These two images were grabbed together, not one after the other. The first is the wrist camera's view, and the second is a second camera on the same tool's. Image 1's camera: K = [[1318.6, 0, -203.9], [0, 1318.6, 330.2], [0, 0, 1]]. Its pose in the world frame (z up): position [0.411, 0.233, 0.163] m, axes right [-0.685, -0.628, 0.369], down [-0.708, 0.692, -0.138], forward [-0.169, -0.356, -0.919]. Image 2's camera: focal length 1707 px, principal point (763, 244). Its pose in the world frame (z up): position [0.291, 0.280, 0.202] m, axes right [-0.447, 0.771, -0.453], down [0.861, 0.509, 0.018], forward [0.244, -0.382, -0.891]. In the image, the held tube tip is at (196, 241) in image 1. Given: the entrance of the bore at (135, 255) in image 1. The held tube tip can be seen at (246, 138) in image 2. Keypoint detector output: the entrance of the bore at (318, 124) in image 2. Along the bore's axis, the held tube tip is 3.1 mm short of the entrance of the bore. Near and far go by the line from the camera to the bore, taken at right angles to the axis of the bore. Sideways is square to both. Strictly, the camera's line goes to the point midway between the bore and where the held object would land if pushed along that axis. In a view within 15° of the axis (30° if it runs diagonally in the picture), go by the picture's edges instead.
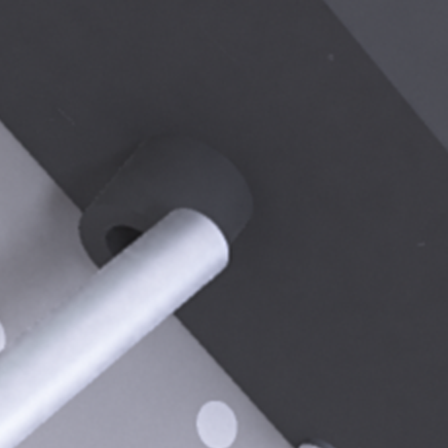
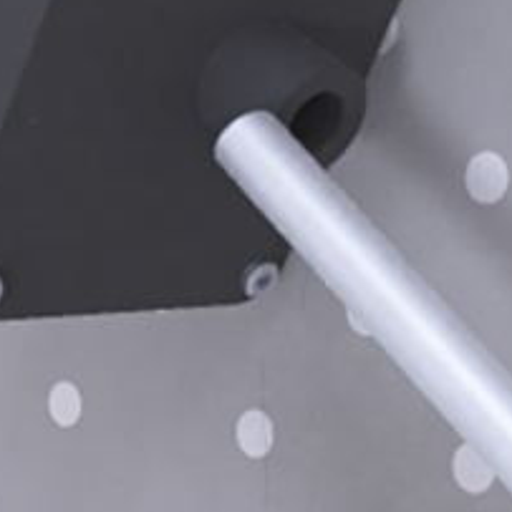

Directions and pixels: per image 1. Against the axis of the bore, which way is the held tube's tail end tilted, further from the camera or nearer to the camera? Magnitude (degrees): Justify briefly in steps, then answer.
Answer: If it were straight, the held tube would be seen about 56° from end-on
It's seen about 52° from end-on
Its tail end leans 56 - 52 = 4° nearer to the camera, so its tip points further from the camera
=> Nearer, 4°

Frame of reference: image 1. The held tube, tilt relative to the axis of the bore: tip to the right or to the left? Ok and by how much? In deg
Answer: Right, 10°

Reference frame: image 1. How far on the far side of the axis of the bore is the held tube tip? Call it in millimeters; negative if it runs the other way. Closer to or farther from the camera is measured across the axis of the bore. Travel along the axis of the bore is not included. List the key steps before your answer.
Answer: Image 1: tip at (196, 241), bore at (135, 255)
Image 2: tip at (246, 138), bore at (318, 124)
Let g be the gap along the axis, d the offset away from image 1's camera, and s the offset to the right in image 1
s ≈ 4.6 mm
In image 1 it looks -5.4 mm out along the axis: 0.84 g + 0.54 d - 0.01 s = -5.4
In image 2 it looks 6.7 mm across the axis (down is positive): -0.68 d - 0.74 s = 6.7
Solving: g = 3.2 mm, d = -14.9 mm
=> -14.9

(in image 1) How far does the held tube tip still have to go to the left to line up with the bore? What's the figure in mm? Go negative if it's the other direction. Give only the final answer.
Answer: +4.6
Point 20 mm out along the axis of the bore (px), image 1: (48, 364)
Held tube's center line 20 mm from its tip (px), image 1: (82, 335)
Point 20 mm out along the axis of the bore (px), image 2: (421, 199)
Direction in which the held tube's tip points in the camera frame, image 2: [-0.68, -0.66, 0.33]
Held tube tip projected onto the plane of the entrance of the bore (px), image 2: (229, 126)
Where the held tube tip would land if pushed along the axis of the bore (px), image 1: (210, 223)
